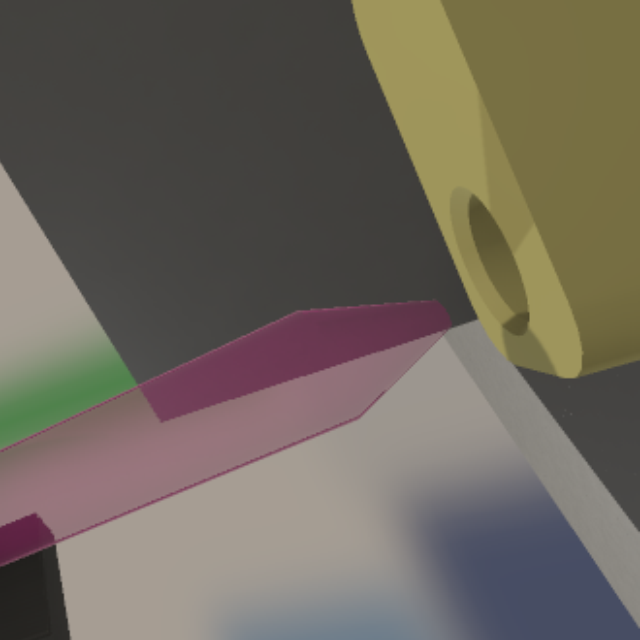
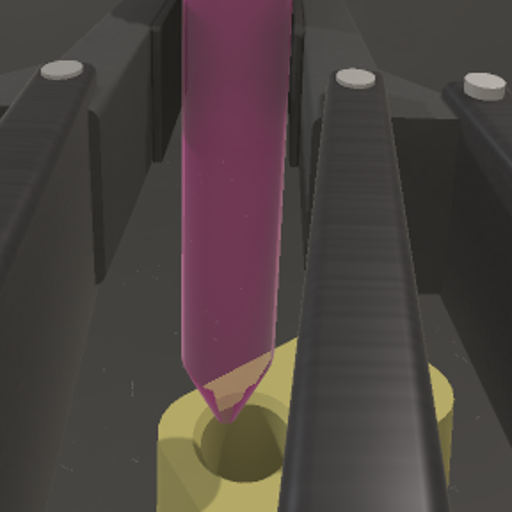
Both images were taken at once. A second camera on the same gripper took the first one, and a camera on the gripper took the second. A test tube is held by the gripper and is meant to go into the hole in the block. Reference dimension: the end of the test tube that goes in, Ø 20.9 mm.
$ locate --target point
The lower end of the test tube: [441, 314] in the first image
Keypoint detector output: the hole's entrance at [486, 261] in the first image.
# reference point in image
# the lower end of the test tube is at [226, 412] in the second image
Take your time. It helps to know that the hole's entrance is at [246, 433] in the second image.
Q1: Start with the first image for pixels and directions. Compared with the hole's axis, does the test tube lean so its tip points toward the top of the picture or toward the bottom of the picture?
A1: up

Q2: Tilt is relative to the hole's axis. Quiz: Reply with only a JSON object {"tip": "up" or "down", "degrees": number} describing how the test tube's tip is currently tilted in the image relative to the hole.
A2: {"tip": "up", "degrees": 6}

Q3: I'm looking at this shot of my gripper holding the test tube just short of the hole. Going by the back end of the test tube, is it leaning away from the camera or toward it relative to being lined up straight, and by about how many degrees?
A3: Toward the camera, 8°

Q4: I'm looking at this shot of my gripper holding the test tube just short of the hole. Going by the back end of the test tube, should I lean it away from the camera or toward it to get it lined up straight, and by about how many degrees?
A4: Away from the camera, 8°

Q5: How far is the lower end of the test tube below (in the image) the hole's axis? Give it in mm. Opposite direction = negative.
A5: 6

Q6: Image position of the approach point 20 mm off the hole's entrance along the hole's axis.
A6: [350, 309]

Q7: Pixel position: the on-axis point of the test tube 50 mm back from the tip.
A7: [156, 439]

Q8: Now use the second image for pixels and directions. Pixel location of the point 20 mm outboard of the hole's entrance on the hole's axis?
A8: [248, 356]

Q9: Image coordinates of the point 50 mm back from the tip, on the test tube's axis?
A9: [231, 231]

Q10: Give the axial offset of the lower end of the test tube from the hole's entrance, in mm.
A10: 8 mm

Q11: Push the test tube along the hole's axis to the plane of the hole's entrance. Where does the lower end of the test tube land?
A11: [225, 444]

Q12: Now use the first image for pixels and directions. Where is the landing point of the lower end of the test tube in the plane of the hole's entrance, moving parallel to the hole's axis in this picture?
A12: [500, 294]

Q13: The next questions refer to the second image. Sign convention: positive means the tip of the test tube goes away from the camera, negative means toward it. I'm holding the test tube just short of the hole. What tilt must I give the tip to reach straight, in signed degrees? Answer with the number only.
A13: -10
